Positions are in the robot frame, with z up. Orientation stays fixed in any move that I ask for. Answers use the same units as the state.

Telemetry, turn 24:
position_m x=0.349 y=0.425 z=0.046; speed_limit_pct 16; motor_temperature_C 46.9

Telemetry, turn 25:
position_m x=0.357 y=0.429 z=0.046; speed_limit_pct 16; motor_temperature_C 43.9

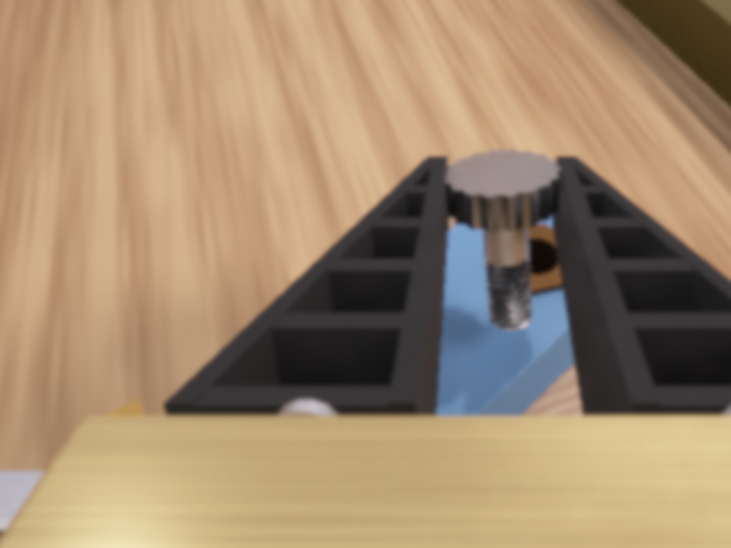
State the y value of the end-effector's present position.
0.429 m
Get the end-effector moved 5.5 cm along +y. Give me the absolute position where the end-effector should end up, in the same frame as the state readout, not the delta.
x=0.357 y=0.484 z=0.046
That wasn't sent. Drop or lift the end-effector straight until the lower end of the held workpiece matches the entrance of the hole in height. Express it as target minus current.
x=0.000 y=0.000 z=-0.004
